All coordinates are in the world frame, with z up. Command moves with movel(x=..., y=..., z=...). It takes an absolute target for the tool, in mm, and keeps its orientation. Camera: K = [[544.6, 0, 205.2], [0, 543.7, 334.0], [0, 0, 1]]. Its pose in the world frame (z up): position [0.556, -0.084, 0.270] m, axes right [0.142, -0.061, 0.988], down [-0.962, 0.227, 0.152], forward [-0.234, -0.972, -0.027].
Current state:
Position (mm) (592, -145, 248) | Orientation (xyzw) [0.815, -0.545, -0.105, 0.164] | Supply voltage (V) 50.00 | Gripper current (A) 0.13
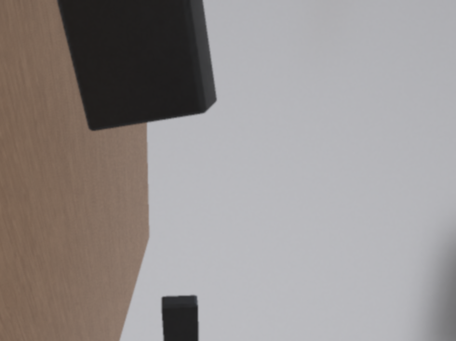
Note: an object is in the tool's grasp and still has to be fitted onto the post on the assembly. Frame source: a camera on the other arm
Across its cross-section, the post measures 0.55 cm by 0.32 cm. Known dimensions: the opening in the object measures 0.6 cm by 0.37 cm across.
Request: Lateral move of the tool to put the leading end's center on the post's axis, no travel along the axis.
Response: movel(x=593, y=-148, z=249)
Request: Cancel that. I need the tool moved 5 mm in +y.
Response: movel(x=592, y=-140, z=248)
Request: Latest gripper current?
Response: 0.13 A
